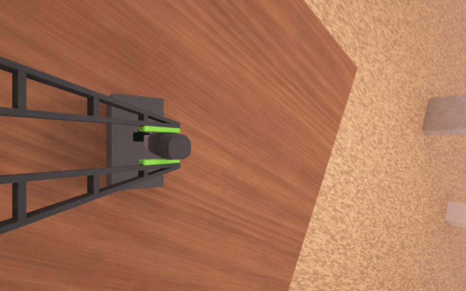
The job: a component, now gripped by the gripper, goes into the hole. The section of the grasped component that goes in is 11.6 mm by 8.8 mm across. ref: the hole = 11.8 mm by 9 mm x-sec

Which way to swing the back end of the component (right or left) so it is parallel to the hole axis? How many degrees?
right, 1°

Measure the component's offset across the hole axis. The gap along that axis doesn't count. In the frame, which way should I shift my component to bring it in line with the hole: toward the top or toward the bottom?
top

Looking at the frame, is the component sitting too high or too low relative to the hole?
Too low

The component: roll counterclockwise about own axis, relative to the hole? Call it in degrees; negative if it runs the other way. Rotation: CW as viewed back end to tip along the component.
0

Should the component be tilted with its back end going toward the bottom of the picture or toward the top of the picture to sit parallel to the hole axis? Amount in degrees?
up, 5°

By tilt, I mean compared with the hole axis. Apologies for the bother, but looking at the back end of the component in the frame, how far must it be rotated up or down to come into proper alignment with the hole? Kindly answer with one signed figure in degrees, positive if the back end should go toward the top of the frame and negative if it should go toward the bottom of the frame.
+5°
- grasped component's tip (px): (153, 140)
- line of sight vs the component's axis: 15°
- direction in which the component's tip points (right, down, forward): [-0.54, -0.09, 0.84]

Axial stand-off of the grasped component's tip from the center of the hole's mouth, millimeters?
Hard to tell from nearly end-on: about 24 to 44 mm. A side view would help.
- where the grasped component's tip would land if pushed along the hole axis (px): (141, 141)
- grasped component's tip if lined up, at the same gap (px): (153, 135)
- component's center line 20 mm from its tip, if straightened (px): (163, 140)
